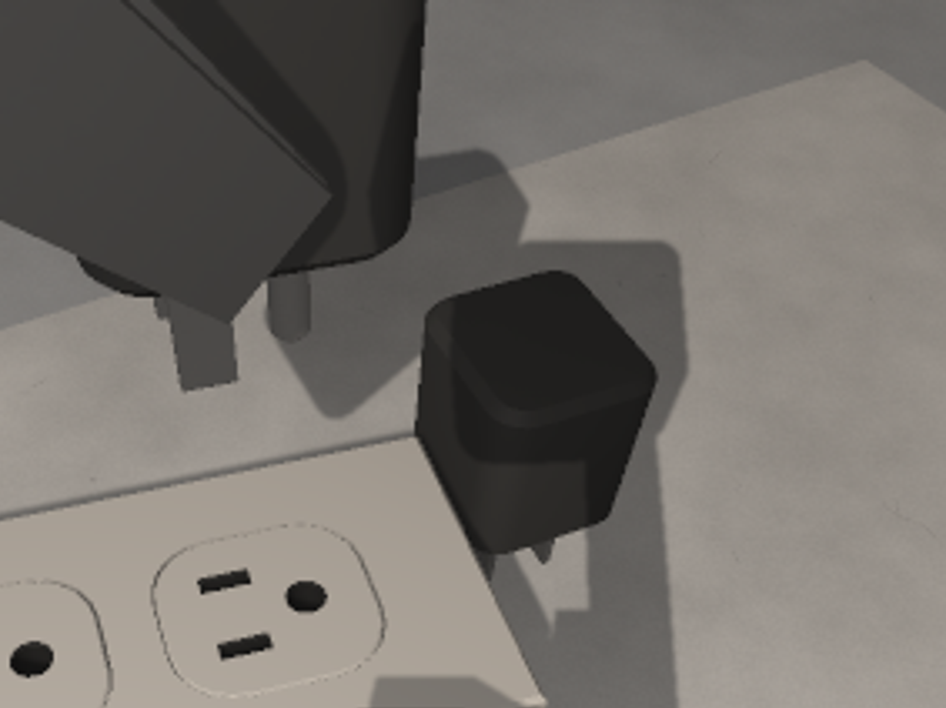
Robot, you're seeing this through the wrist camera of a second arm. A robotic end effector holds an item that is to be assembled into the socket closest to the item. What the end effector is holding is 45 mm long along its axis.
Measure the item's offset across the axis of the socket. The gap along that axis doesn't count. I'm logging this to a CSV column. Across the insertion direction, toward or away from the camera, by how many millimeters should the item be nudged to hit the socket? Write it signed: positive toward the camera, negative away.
5
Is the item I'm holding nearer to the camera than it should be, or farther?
It's farther than it should be.
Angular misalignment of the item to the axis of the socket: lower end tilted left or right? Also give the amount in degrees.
0°
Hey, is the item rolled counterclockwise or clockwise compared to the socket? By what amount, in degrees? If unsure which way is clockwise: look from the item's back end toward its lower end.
0°
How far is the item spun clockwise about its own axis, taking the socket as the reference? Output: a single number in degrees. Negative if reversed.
0
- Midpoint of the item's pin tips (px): (240,340)
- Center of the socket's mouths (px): (268,605)
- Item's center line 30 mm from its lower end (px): (210,24)
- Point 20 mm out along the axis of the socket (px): (259,504)
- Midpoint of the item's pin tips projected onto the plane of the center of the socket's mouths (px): (262,579)
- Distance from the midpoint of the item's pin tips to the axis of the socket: 5 mm
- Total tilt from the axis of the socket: 0°
